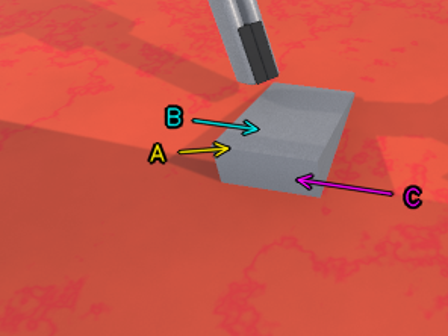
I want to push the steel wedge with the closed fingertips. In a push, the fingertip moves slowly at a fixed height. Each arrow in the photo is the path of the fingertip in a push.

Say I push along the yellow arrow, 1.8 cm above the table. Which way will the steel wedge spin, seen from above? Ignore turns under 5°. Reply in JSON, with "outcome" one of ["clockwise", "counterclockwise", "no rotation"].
{"outcome": "counterclockwise"}
